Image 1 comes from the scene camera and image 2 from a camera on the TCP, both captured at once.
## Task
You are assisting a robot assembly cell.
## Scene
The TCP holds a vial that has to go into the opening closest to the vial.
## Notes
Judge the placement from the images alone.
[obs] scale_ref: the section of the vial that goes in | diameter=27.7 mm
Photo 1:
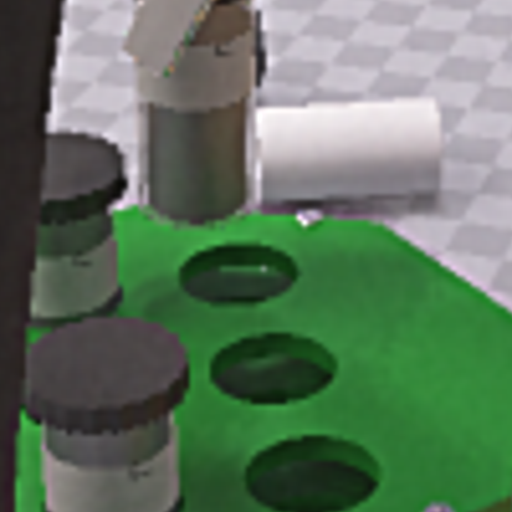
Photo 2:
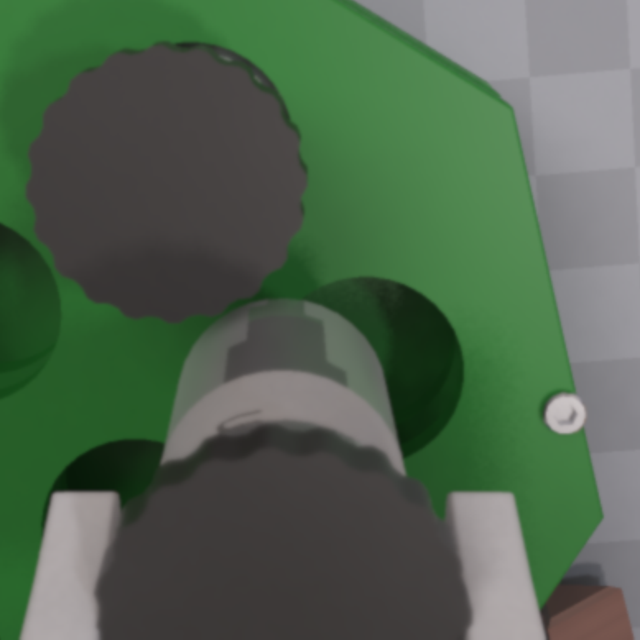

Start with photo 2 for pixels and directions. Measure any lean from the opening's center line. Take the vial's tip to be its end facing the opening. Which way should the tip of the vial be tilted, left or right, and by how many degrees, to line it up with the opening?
Right, 2 degrees
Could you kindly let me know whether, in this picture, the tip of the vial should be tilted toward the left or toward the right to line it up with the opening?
The tip should be tilted toward the right.
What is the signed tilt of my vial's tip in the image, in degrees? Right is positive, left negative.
-2°
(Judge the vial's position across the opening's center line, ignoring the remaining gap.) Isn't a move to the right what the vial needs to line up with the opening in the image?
Yes
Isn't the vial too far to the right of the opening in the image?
No
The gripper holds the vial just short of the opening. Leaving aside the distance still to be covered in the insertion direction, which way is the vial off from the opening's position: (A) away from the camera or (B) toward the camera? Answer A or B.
B
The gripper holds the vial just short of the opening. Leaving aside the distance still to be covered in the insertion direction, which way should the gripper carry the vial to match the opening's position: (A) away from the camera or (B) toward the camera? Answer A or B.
A
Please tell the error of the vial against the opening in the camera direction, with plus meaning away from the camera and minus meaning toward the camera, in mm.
-4 mm
